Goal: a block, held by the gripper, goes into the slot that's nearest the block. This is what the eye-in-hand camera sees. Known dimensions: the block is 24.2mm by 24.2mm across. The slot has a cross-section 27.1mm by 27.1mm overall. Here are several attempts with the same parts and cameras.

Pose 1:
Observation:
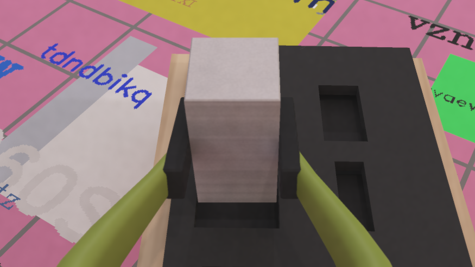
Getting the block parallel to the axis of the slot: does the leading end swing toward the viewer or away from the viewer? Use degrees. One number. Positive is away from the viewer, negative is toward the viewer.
-2

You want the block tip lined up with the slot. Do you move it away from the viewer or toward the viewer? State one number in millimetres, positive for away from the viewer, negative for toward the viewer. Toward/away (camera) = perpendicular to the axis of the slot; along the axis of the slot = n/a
-2.1

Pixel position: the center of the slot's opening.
x=238, y=193

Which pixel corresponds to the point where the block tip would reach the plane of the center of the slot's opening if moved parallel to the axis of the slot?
x=238, y=187

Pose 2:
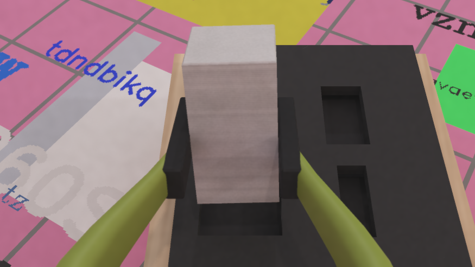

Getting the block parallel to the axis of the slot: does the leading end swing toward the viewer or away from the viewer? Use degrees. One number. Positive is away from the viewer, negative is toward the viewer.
16

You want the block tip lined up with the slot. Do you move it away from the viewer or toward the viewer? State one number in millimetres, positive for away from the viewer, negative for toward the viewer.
2.1

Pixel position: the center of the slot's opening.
x=240, y=199

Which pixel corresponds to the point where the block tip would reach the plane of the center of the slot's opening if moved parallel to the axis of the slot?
x=240, y=204

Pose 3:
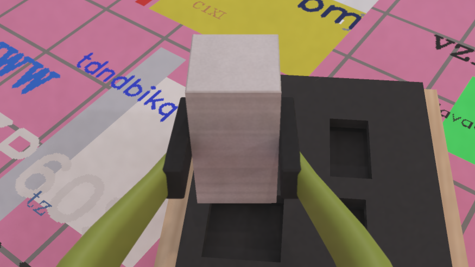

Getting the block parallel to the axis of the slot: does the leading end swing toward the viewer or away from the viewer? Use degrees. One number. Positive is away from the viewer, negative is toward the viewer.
4

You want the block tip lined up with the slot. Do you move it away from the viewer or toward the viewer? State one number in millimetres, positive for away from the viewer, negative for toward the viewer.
-1.7

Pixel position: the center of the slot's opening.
x=244, y=225

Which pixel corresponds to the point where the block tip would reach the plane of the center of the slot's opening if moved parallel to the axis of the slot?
x=239, y=221

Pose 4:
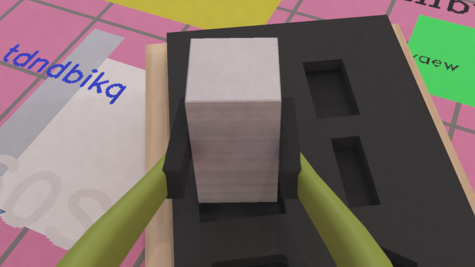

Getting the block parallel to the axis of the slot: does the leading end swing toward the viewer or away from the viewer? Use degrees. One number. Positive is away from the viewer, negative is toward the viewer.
0

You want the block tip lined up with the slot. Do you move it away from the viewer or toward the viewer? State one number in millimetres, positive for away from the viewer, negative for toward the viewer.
-2.0

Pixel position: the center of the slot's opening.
x=239, y=182

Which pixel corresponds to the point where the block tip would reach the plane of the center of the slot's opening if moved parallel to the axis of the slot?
x=238, y=177

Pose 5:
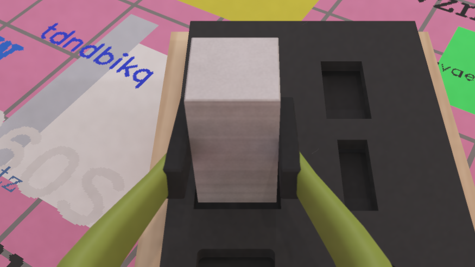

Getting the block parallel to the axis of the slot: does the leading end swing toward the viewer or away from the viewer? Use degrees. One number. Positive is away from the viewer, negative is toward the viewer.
0

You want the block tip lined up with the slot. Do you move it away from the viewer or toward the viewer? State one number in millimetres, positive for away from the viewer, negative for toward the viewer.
0.0

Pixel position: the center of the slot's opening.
x=238, y=173

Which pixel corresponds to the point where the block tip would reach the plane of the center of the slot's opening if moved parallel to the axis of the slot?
x=238, y=173

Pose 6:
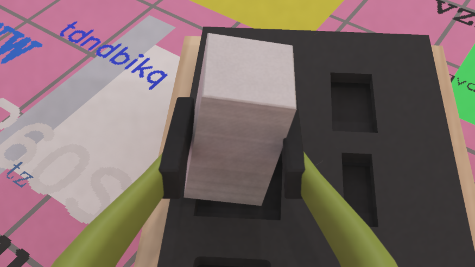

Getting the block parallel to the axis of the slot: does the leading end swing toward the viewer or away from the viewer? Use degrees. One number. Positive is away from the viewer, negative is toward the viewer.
-1

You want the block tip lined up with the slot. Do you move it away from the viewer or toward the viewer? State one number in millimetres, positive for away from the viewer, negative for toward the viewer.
-2.2

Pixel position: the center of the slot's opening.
x=240, y=182

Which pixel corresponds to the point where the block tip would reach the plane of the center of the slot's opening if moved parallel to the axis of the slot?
x=224, y=177

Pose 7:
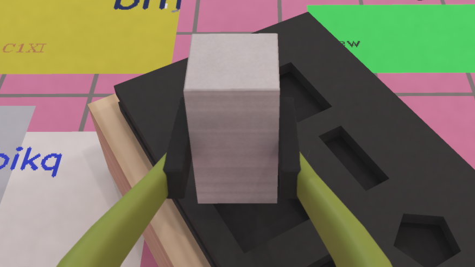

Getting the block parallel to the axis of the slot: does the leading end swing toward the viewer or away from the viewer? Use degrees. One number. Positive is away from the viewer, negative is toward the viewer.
4

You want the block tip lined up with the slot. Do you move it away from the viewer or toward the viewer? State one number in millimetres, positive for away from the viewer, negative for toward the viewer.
-3.2

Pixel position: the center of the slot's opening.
x=259, y=203

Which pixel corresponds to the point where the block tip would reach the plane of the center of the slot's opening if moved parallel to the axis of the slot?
x=239, y=196
